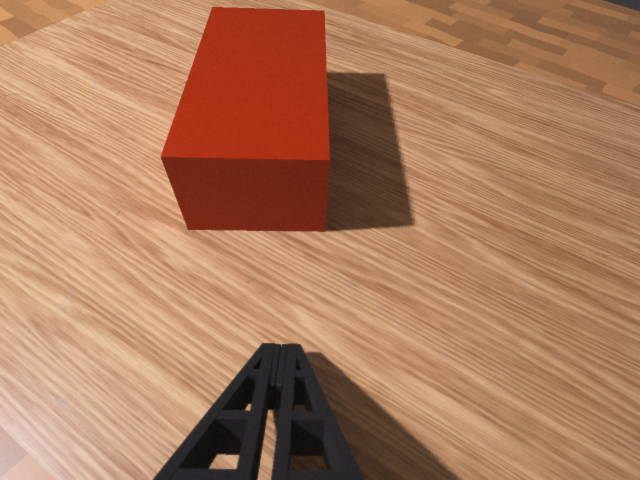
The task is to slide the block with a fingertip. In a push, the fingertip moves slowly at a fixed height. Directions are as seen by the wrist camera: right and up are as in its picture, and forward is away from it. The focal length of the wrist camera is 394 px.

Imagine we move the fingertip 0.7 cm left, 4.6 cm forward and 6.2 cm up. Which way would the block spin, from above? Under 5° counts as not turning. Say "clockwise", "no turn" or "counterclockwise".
no turn
